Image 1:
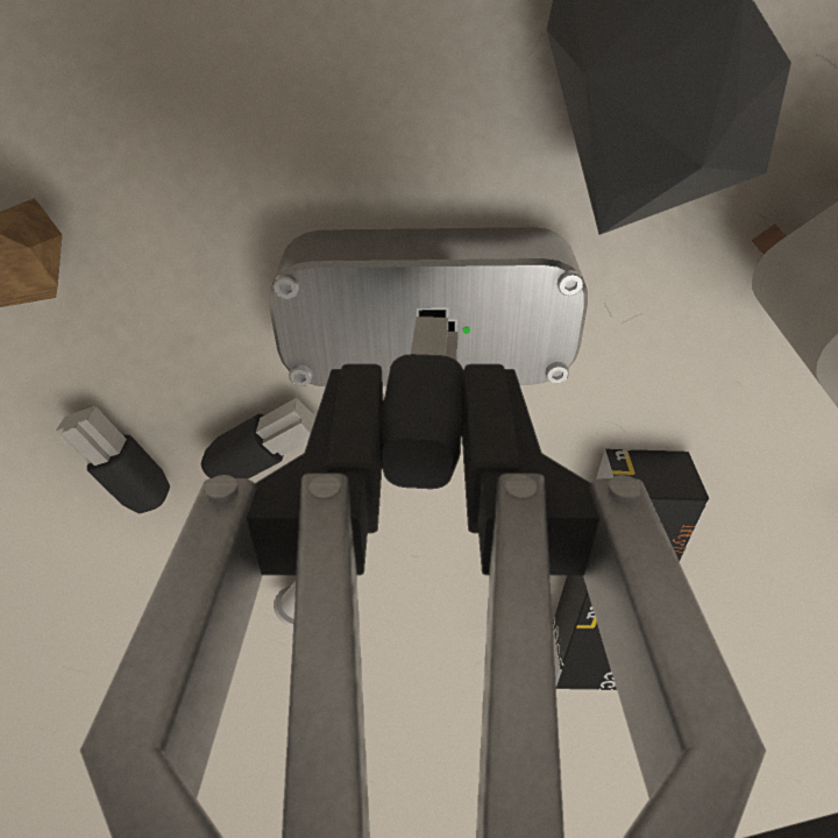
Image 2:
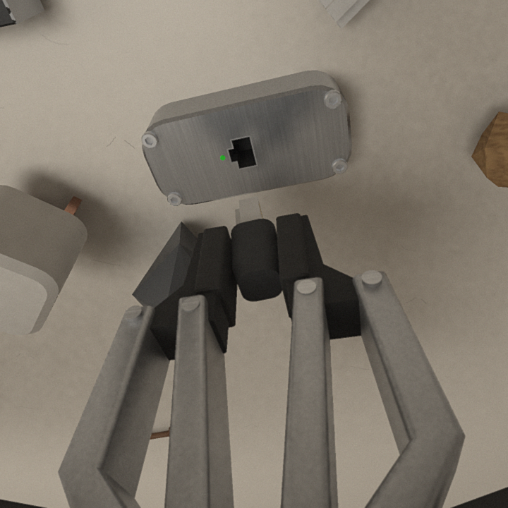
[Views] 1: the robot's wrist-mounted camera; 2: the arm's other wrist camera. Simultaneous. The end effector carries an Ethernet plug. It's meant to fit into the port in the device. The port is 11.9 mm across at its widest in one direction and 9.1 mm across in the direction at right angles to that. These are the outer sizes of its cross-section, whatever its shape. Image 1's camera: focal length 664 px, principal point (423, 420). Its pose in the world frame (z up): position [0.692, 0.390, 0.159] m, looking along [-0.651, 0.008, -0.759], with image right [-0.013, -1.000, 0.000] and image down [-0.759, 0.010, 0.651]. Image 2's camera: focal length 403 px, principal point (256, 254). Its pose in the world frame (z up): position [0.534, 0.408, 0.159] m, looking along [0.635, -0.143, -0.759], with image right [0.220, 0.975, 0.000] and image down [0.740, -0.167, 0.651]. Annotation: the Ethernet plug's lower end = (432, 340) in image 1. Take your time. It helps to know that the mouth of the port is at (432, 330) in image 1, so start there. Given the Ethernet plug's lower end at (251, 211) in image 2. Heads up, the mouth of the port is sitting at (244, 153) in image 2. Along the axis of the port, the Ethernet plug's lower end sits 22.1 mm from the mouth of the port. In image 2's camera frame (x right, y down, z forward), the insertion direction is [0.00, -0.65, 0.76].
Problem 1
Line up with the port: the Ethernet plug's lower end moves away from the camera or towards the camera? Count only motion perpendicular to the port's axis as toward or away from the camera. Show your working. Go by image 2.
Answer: Image 2: tip at (251, 211), port at (244, 153)
Image 1: tip at (432, 340), port at (432, 330)
Let g be the gap along the axis, d the offset away from image 2's camera, and s the offset to the right in image 2
s ≈ 3.4 mm
In image 2 it looks 19.9 mm out along the axis: 0.45 g + 0.89 d - 0.02 s = 19.9
In image 1 it looks 2.1 mm out along the axis: 0.54 g - 0.81 d - 0.23 s = 2.1
Solving: g = 22.2 mm, d = 11.2 mm
Answer: Towards

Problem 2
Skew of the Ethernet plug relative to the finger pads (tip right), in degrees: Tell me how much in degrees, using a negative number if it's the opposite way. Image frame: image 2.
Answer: -4

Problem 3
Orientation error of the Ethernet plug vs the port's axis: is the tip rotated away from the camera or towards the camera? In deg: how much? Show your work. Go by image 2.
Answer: If it were straight, the Ethernet plug would be seen about 34° from end-on
It's seen about 34° from end-on
Its tail end leans 34 - 34 = 0°
Answer: 0°
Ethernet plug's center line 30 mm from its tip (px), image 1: (420, 433)
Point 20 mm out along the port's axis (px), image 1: (433, 378)
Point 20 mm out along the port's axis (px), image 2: (242, 180)
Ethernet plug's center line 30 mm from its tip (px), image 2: (258, 267)
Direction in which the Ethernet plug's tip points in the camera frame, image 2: [-0.07, -0.64, 0.77]
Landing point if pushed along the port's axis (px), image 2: (252, 179)
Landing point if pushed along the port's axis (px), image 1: (431, 288)
